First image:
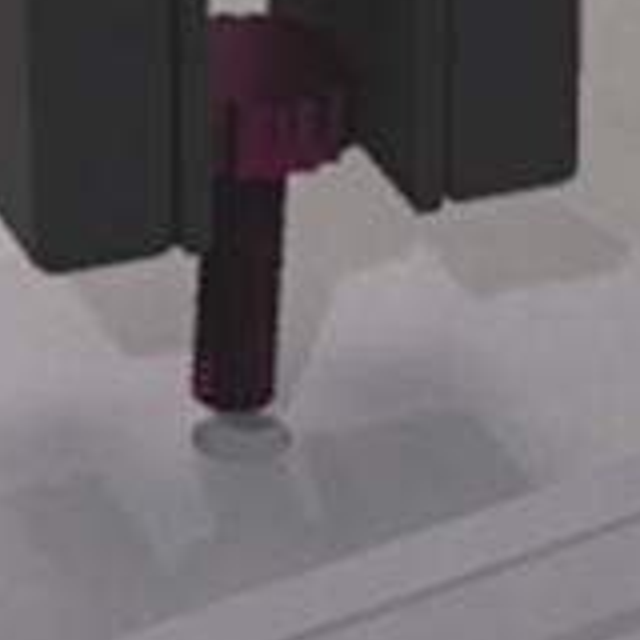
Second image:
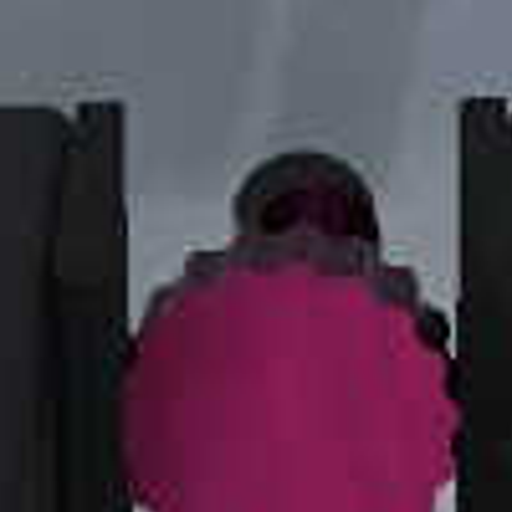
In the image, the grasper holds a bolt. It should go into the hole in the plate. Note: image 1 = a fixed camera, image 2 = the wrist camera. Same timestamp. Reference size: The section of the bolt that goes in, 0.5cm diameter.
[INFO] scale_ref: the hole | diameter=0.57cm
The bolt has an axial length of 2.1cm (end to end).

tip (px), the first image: (232, 394)
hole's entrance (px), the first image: (241, 437)
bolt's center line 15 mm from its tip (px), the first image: (245, 160)
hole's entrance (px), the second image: (303, 220)
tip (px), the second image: (319, 240)
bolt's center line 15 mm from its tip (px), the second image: (296, 368)
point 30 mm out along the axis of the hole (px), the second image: (308, 494)
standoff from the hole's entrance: 3.0 mm
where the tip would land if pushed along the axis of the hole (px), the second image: (318, 217)
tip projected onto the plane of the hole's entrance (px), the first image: (233, 440)
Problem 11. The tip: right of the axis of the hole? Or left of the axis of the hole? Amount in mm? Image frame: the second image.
right, 0.6 mm
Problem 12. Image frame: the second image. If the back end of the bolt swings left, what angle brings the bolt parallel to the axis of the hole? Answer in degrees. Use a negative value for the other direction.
-4
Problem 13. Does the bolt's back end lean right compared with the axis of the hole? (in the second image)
no
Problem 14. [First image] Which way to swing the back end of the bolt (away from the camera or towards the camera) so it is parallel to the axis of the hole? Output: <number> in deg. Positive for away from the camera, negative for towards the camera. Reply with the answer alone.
-1
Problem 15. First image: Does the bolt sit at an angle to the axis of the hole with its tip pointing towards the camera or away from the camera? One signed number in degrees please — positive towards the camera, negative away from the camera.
1
